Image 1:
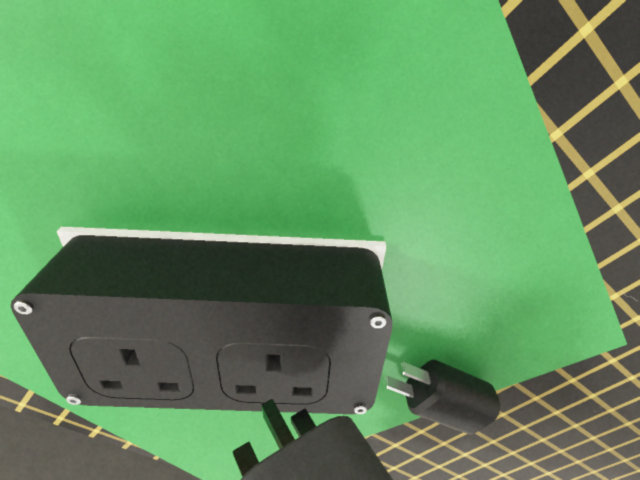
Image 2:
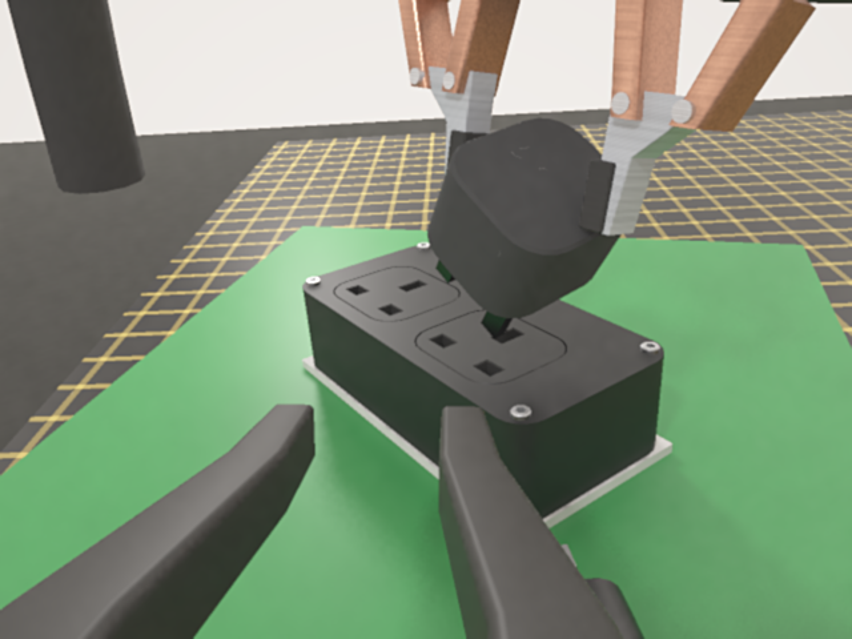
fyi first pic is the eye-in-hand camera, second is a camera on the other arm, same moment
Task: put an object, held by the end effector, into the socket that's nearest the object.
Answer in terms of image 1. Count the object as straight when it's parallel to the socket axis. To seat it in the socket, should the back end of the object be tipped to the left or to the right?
left
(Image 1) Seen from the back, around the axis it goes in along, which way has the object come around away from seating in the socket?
Counterclockwise
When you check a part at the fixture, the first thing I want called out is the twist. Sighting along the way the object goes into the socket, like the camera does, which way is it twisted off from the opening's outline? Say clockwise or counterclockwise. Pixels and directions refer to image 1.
counterclockwise
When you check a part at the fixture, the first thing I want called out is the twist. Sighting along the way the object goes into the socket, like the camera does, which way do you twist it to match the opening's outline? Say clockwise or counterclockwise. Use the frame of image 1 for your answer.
clockwise
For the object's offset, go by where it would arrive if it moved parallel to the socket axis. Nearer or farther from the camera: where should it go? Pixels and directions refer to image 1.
farther
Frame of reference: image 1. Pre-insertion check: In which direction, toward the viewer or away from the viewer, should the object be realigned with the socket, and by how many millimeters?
Away from the viewer, 2.0 mm
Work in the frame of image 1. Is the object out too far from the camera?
No
